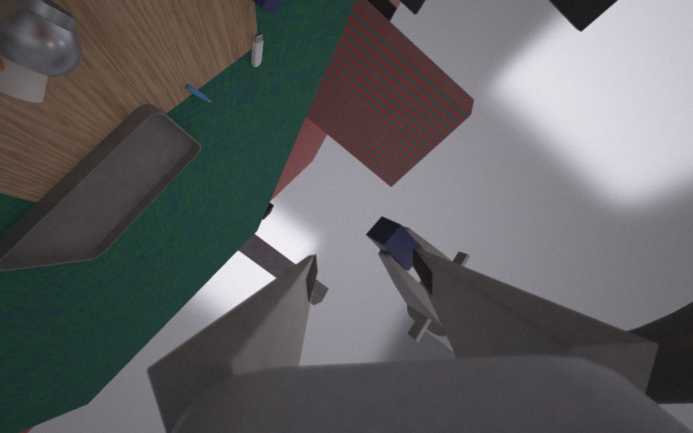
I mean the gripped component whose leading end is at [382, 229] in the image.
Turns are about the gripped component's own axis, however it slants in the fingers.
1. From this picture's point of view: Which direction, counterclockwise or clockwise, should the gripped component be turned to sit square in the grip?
Counterclockwise
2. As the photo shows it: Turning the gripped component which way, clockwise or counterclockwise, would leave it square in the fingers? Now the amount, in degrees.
8 deg counterclockwise
